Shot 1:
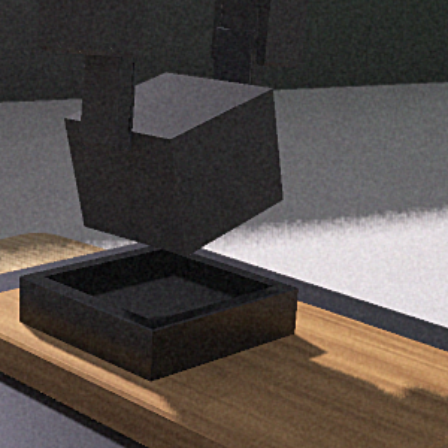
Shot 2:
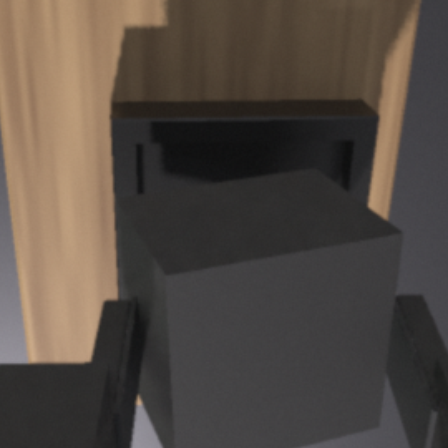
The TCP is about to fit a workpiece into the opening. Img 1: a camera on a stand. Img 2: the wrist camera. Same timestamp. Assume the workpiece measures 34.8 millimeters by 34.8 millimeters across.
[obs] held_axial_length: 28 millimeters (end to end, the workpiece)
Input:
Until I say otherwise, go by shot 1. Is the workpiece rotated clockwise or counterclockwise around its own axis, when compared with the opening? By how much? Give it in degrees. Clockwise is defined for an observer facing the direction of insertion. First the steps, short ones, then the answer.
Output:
Across its leading end, its midline runs from (133, 241) to (229, 187)
Matched to the opening, that would run from (131, 240) to (231, 188)
So it's rolled about 2° counterclockwise
Final answer: counterclockwise, 2 degrees

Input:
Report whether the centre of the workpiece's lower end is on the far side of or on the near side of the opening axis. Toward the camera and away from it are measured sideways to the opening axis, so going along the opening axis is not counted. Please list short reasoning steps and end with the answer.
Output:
Shot 1: leading end at (183, 213), opening at (158, 281)
Shot 2: leading end at (219, 276), opening at (241, 243)
Let g be the gap along the axis, d the offset away from shot 1's camera, and s the offset to the right in shot 1
s ≈ 5.5 mm
In shot 1 it looks 16.8 mm out along the axis: 0.95 g + 0.31 d = 16.8
In shot 2 it looks -5.6 mm across the axis (right is positive): -0.9 d - 0.44 s = -5.6
Solving: g = 16.5 mm, d = 3.5 mm
Final answer: far side

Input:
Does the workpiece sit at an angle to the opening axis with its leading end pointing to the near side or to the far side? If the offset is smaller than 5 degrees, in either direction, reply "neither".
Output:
far side

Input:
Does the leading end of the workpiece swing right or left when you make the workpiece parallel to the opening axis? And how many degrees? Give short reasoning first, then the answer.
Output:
Leading end at (183, 213)
20 mm back along its center line: (172, 136)
If it were straight, that would be at (186, 132)
The difference has a component of 14.0 px left
At about 4.21 px/mm, that's 14.0 / 4.21 = 3.3 mm
Its rear end leans asin(3.3 / 20) = 9° that way, so its leading end points right
Final answer: left, 9 degrees
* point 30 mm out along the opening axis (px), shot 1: (162, 161)
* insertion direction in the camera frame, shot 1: [-0.03, 0.93, 0.36]
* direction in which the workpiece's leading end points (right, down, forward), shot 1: [0.14, 0.86, 0.49]
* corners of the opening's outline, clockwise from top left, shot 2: (135, 143), (354, 140), (332, 328), (140, 335)
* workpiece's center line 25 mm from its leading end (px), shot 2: (276, 349)
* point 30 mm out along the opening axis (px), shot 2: (268, 320)
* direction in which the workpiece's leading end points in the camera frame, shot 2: [-0.32, -0.49, 0.81]
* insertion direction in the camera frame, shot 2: [-0.10, -0.51, 0.85]
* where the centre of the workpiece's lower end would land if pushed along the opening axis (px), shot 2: (209, 238)
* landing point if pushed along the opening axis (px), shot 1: (180, 277)

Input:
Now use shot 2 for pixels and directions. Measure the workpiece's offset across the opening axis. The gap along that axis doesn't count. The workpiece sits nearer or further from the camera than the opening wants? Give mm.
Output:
Nearer, 3.2 mm.

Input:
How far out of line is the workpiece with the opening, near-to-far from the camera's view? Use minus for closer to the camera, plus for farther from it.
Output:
-3.2 mm
